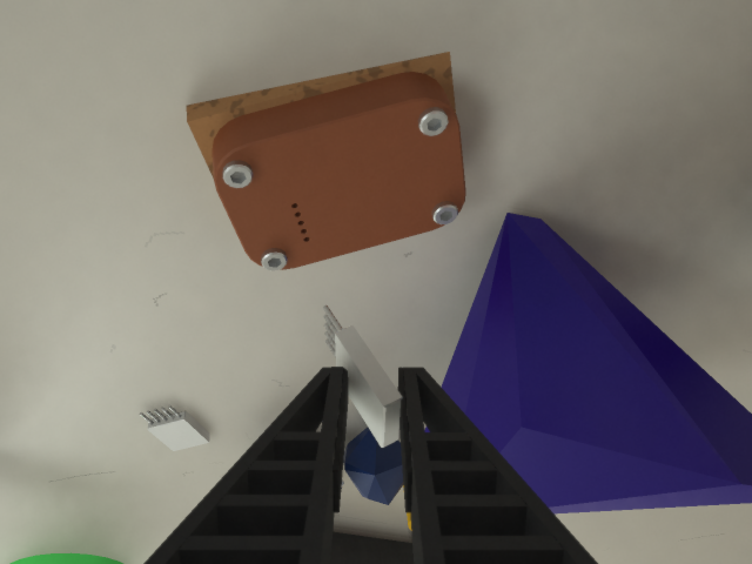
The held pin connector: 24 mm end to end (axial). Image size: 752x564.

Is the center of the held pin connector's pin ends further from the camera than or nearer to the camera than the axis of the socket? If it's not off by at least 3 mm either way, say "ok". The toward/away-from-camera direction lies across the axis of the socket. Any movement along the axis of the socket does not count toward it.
ok

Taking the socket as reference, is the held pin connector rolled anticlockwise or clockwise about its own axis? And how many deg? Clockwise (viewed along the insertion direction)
clockwise, 11°

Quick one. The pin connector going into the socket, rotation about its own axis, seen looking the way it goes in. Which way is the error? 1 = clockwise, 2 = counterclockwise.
1
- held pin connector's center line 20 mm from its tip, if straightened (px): (344, 415)
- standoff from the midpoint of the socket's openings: 0.0291 m
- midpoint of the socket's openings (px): (301, 223)
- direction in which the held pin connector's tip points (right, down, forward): [-0.50, -0.66, 0.56]

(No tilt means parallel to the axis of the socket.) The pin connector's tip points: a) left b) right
a

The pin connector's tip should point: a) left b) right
b
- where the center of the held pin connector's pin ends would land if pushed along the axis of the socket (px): (305, 222)
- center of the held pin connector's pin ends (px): (326, 324)
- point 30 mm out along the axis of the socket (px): (321, 329)

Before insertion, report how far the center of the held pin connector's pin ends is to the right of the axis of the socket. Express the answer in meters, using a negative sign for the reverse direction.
0.0010

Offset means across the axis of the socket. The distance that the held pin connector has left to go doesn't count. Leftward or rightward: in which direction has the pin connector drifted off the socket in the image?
Rightward

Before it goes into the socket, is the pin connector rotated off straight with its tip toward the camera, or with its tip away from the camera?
It's rotated with its tip toward the camera.

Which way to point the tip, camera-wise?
Away from the camera.
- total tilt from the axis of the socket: 18°
